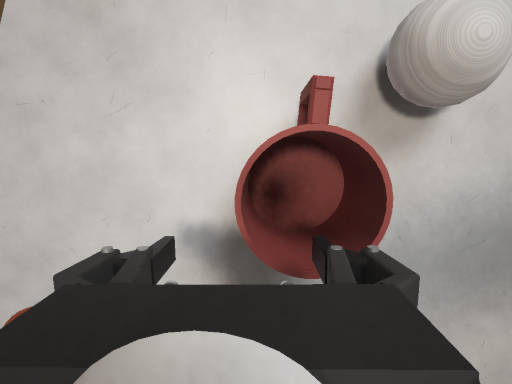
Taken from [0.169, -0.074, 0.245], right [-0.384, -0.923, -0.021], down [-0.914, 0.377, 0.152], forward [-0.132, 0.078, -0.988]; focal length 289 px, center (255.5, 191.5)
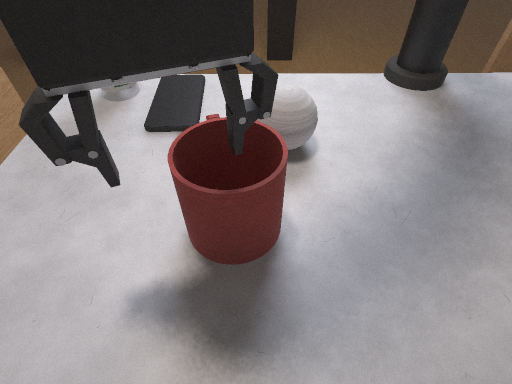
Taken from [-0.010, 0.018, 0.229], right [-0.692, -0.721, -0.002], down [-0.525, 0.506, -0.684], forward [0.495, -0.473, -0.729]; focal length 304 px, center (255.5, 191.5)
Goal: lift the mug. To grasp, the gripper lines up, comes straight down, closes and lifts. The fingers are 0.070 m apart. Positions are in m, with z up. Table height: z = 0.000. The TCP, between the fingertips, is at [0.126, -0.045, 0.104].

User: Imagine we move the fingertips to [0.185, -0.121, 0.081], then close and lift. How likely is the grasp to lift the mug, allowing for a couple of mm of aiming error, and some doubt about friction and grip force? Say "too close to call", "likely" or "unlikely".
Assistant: unlikely

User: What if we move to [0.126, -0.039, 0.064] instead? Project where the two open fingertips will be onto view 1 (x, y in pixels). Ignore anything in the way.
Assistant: [184, 230] and [292, 230]

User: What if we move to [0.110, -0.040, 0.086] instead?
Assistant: [187, 265] and [308, 265]
